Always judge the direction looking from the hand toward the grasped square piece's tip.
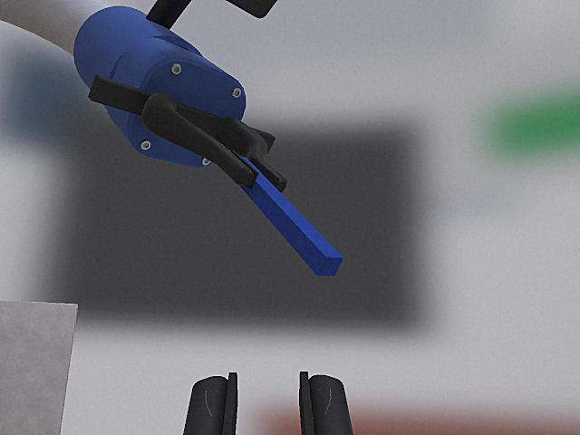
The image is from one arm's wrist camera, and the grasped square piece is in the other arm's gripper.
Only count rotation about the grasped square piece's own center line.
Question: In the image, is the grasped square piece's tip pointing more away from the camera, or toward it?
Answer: Toward

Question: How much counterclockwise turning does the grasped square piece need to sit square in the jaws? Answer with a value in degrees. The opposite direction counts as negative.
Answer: 7
